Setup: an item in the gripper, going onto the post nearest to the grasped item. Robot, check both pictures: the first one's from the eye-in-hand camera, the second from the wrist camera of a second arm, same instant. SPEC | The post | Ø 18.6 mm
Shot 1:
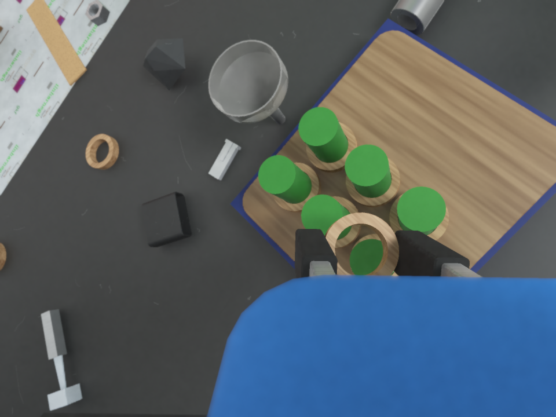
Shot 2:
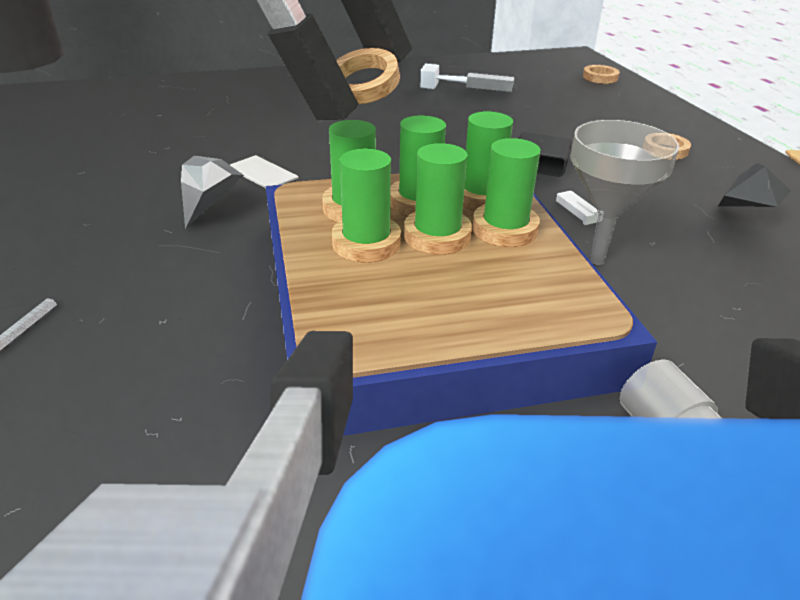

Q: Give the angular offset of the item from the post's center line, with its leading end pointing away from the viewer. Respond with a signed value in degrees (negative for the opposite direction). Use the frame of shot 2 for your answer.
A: 15
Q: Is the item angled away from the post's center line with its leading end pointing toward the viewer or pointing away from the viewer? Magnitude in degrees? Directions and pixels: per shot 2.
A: 15 degrees away
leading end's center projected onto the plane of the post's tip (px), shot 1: (362, 251)
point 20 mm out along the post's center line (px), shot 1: (367, 261)
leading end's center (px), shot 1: (357, 250)
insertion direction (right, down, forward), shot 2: [-0.03, 0.80, 0.60]
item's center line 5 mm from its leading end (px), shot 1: (360, 250)
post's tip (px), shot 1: (372, 261)
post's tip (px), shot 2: (352, 128)
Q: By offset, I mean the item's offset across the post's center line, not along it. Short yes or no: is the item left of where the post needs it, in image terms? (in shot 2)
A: No
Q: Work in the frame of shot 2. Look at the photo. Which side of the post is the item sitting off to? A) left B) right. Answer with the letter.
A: B
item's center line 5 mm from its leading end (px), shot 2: (362, 71)
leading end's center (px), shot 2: (365, 82)
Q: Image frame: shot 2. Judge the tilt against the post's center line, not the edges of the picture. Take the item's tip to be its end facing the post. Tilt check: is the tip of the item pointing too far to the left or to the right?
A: right
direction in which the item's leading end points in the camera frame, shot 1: [-0.01, 0.13, 0.99]
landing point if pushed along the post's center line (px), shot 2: (366, 128)
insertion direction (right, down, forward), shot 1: [0.33, 0.13, 0.94]
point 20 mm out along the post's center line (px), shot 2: (351, 78)
